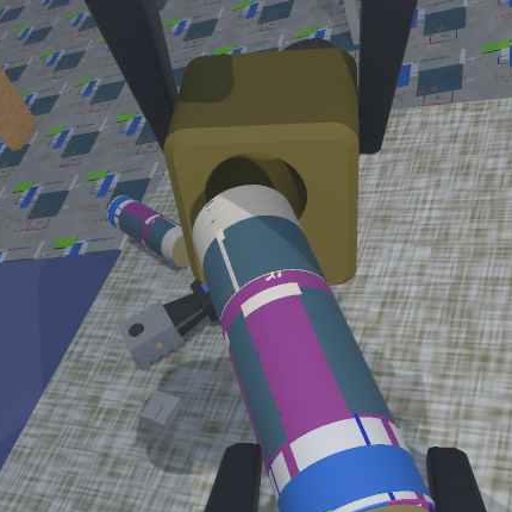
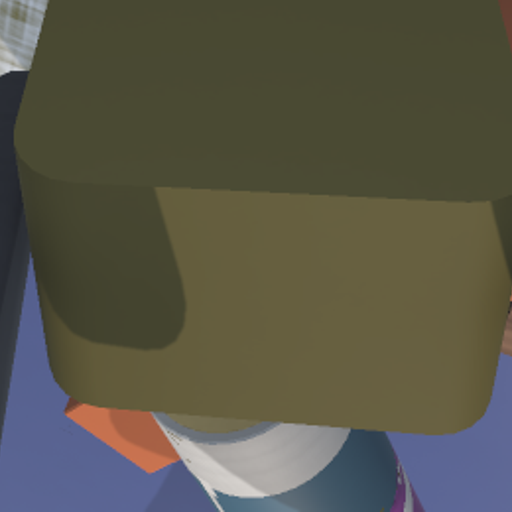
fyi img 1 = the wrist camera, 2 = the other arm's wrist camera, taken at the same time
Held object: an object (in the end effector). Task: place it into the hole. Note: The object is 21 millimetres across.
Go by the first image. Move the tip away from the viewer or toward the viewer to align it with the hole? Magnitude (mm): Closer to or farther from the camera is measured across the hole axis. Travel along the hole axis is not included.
Toward, 0.6 mm
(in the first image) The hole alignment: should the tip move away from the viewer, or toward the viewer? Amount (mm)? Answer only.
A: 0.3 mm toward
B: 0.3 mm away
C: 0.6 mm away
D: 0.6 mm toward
D
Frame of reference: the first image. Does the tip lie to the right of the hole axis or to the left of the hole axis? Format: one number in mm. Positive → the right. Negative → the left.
-1.8
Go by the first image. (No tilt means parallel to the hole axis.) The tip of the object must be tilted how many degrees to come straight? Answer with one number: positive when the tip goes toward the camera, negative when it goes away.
+4°
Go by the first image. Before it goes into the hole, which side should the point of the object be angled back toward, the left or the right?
It should be angled back toward the right.
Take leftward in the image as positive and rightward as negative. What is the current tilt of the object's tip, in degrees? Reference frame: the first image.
19°
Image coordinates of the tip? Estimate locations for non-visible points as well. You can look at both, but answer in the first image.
(243, 227)
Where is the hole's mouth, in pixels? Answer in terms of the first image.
(255, 196)
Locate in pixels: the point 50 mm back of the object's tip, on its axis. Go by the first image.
(322, 425)
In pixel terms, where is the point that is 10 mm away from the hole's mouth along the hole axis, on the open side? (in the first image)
(251, 228)
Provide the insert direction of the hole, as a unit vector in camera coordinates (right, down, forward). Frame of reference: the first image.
[0.09, -0.78, 0.62]
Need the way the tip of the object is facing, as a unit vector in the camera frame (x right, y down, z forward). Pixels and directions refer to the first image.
[-0.25, -0.74, 0.62]
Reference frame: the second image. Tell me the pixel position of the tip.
(229, 347)
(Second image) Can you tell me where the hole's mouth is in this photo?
(248, 291)
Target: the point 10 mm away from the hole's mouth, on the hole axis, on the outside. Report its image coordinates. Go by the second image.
(248, 353)
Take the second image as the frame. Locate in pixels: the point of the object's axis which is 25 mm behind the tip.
(306, 478)
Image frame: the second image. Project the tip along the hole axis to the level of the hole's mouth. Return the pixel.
(229, 288)
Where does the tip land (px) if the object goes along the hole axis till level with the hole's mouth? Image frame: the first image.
(247, 197)
